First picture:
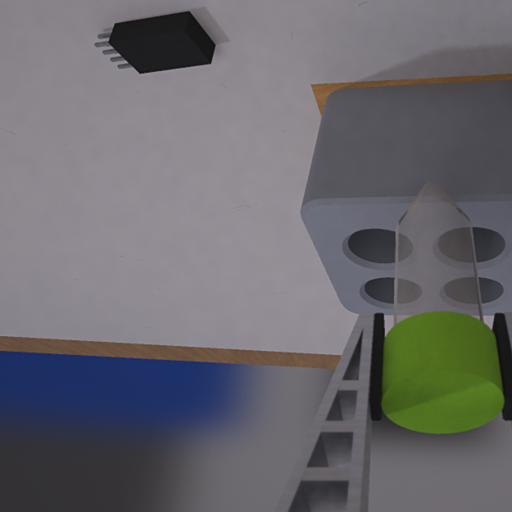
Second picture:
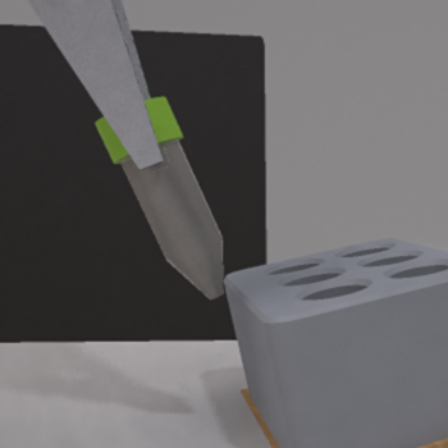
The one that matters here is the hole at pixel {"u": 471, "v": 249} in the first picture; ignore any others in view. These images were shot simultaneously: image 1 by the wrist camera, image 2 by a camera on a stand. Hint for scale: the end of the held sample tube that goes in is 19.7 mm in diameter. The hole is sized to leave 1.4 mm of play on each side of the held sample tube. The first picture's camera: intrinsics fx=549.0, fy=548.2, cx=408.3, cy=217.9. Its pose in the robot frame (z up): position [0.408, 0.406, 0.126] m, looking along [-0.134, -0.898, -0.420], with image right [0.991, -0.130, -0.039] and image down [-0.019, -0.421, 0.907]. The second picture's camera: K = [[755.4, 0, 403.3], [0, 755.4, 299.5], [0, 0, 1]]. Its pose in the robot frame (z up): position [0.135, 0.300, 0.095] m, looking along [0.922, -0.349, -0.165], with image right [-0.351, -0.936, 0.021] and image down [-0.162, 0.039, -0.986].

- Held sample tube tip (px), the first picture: (431, 188)
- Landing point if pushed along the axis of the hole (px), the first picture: (432, 181)
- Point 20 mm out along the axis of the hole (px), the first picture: (471, 303)
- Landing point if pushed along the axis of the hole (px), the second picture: (218, 303)
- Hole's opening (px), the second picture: (311, 276)
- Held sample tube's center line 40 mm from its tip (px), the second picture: (165, 186)
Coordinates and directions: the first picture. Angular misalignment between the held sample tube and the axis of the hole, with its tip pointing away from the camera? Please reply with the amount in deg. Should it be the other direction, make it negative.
11
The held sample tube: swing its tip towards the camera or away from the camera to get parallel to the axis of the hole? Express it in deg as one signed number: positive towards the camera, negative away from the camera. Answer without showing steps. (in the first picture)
11
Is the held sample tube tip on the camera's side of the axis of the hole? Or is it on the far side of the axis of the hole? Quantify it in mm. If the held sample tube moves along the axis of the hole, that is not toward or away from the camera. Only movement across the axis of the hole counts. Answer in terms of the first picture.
Camera's side, 34.9 mm
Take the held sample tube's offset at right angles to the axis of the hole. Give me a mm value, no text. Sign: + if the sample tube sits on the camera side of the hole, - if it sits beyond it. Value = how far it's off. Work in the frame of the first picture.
34.9
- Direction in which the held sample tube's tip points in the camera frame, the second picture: [0.37, 0.91, 0.21]
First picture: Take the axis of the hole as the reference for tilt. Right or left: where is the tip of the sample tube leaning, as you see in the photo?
left
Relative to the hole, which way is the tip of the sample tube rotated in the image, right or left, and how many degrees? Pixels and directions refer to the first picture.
Left, 4 degrees
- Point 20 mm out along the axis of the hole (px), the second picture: (301, 223)
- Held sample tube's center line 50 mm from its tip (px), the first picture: (439, 335)
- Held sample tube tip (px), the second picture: (217, 296)
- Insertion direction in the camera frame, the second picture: [0.17, 0.96, 0.23]
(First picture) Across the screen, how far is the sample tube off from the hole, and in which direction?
12.4 mm to the left
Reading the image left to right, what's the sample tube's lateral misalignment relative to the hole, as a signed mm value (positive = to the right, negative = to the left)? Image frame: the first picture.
-12.4 mm
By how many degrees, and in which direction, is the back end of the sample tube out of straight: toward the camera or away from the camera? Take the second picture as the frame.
3°, away from the camera
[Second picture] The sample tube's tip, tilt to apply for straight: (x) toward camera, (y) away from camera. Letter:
y
